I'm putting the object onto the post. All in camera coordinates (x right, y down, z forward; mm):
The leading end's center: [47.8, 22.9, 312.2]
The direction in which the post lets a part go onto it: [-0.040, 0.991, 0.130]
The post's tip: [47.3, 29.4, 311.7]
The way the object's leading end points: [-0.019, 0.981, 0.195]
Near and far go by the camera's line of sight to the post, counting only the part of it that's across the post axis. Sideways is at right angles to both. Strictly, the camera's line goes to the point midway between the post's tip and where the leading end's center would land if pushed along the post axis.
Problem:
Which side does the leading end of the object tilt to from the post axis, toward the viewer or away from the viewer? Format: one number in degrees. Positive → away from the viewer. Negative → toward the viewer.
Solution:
3.9
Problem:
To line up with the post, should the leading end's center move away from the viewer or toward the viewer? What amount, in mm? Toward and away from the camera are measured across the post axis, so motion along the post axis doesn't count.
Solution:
Toward, 1.4 mm
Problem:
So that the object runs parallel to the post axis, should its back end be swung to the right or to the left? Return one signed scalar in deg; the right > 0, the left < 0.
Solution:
0.6
